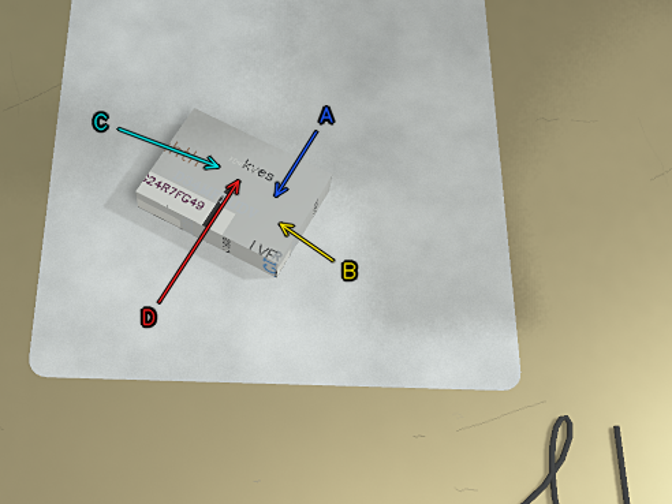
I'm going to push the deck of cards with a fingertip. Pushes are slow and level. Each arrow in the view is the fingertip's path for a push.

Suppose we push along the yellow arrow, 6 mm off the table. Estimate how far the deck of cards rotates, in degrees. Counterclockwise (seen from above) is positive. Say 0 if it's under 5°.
0
